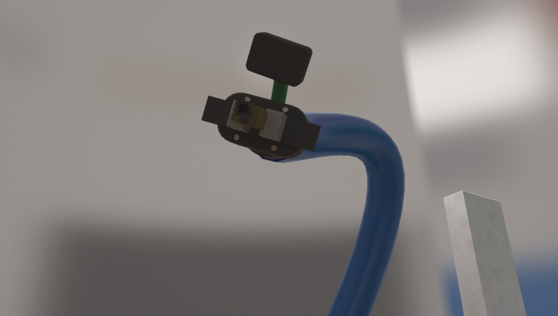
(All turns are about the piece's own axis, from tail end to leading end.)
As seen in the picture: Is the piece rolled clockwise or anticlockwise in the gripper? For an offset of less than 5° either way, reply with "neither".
anticlockwise

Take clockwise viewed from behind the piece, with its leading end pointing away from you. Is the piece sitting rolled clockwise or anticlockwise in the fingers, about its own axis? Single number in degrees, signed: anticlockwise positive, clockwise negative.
-11

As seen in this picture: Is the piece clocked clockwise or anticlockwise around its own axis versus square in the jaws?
anticlockwise
